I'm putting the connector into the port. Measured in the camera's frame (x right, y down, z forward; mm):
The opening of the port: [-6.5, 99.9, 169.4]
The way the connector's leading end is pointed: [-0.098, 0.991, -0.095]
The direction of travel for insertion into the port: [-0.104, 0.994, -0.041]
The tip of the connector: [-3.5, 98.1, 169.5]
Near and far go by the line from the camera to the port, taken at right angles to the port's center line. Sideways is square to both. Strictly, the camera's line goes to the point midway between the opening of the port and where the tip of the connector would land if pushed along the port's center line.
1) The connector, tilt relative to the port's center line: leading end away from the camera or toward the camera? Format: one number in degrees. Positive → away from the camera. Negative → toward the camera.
-3
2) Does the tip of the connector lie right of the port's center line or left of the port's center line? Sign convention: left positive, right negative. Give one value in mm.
-2.8
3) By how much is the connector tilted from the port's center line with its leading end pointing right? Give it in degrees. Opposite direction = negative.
0
